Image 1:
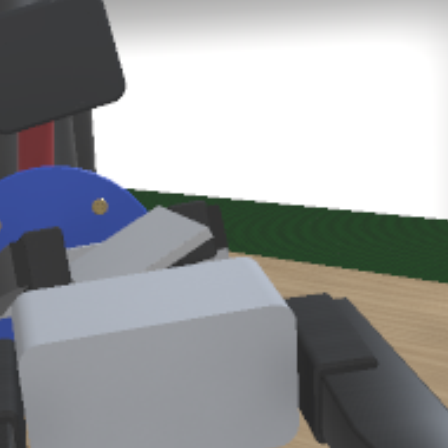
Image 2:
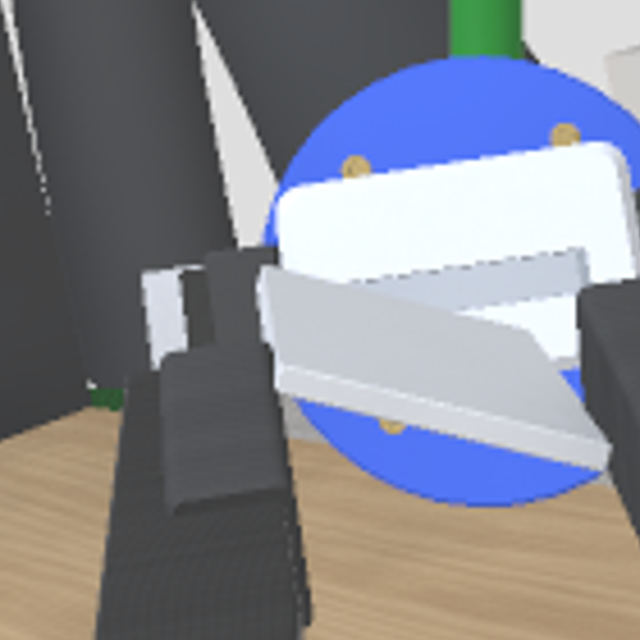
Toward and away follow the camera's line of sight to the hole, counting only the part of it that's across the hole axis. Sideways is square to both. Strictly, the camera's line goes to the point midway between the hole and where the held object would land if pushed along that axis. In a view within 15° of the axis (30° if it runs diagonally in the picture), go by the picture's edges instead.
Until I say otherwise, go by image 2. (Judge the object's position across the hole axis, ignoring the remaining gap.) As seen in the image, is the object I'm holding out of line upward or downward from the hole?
downward
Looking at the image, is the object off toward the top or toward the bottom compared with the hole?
It's off toward the bottom of the image.
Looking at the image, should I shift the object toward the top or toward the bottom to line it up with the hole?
Shift it toward the top of the image.
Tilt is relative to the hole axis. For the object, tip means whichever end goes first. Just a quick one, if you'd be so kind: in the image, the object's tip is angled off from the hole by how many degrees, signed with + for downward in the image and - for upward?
-13°
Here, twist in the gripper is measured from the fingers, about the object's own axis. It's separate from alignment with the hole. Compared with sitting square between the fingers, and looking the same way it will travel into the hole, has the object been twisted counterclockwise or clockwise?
clockwise
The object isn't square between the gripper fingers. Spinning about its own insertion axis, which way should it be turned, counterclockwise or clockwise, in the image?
counterclockwise
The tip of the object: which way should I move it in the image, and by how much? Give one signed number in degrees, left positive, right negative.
-7°
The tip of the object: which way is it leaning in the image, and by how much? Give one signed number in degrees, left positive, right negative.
7°
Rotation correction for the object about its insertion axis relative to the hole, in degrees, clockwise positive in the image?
-23
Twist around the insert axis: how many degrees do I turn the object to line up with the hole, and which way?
23°, counterclockwise
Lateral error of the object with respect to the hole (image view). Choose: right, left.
Left
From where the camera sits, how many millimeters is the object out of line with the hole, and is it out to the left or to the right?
6 mm, to the left
